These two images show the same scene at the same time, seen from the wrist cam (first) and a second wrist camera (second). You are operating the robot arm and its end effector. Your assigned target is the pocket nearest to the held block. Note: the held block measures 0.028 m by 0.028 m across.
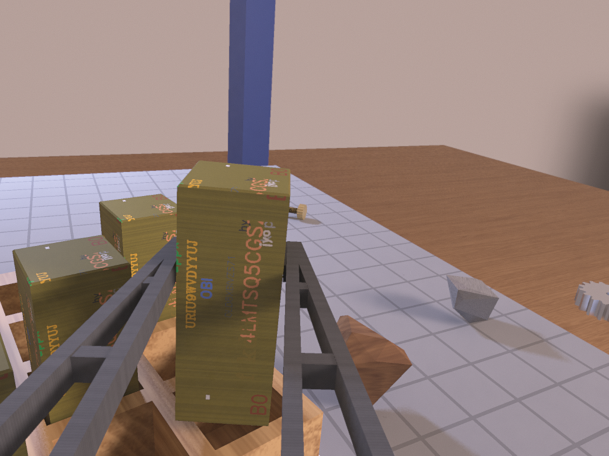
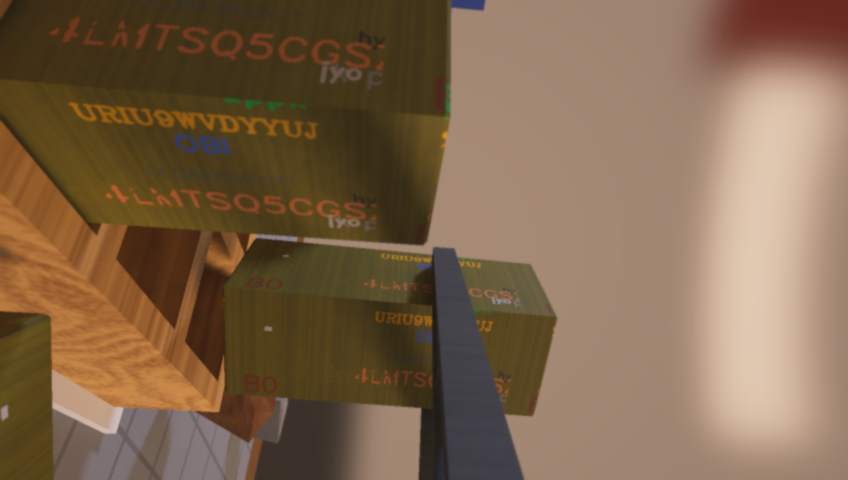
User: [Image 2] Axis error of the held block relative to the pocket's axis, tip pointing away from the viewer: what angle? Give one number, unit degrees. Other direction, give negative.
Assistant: -1
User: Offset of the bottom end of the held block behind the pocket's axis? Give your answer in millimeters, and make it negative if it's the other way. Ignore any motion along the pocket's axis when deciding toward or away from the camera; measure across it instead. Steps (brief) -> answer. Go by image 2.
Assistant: Image 2: tip at [240, 311], pocket at [216, 304]
Image 1: tip at [227, 393], pocket at [233, 400]
Let g be the gap along the axis, d the offset away from image 2's camera, and s the offset downward in image 2
s ≈ 1.2 mm
In image 2 it looks 5.5 mm out along the axis: 0.96 g + 0.28 d = 5.5
In image 1 it looks -1.8 mm across the axis (right is positive): 0.59 d + 0.81 s = -1.8
Solving: g = 7.1 mm, d = -4.7 mm
=> -4.7
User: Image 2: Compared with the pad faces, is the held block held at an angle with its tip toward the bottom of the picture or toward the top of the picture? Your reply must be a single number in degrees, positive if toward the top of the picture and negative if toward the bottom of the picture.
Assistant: 3
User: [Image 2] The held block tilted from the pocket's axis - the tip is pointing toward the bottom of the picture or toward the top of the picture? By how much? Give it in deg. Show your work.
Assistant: Tip at [240, 311]
50 mm back along its center line: [440, 328]
If it were straight, that would be at [441, 323]
The difference has a component of 5.1 px toward the bottom of the picture
At about 4.0 px/mm, that's 5.1 / 4.0 = 1.3 mm
Its back end leans asin(1.3 / 50) = 1° that way, so its tip points toward the top of the picture
=> 1 deg up
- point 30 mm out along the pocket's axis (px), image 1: [235, 326]
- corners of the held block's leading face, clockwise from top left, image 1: [194, 365], [270, 370], [266, 426], [177, 420]
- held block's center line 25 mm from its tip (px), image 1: [231, 328]
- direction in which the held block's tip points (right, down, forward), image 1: [-0.10, 0.93, 0.35]
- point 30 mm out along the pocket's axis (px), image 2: [335, 312]
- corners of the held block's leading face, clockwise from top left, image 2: [253, 240], [253, 329], [224, 390], [222, 288]
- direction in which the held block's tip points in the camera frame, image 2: [-0.99, -0.10, -0.08]
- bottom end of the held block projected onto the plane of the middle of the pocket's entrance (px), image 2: [210, 309]
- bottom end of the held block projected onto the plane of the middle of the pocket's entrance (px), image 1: [227, 410]
